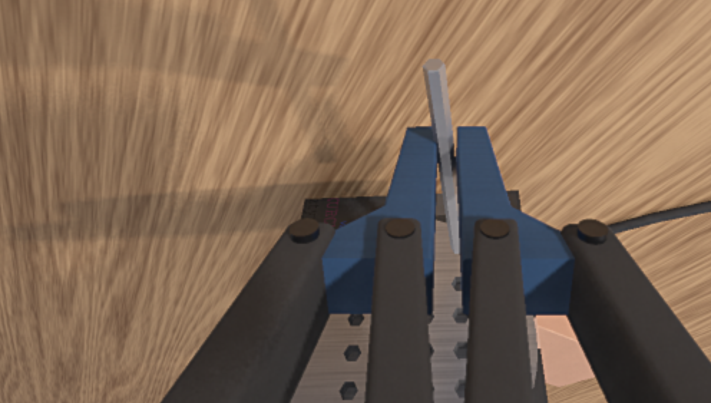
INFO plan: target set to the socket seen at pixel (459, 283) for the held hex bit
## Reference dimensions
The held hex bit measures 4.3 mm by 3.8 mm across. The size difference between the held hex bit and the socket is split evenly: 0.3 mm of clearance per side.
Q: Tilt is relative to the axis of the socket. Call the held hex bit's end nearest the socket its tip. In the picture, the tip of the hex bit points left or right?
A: right
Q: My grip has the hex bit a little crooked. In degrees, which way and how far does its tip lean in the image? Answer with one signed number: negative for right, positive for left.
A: -1.7°
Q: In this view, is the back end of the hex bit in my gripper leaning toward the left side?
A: Yes
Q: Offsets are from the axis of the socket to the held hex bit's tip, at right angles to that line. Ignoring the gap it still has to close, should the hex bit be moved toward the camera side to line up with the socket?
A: Yes
